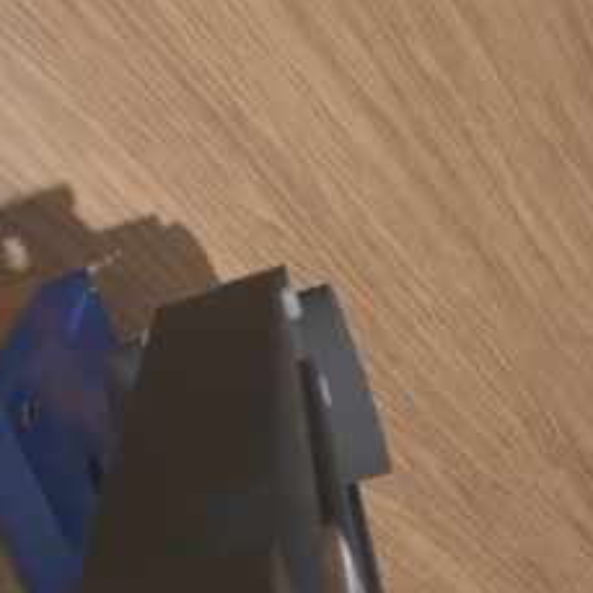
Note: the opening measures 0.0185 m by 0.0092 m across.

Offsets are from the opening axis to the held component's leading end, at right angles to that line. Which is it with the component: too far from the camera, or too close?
Too far from the camera, 3 mm.
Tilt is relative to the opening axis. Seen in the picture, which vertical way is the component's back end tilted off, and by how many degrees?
Down, 2°
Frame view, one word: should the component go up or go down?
down
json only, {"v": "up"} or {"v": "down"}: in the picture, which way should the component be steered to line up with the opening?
{"v": "down"}
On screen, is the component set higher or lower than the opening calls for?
higher
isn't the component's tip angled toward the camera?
no
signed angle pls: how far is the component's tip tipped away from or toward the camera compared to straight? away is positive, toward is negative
+6°
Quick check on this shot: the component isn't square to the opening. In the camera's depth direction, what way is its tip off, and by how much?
Away from the camera, 6°
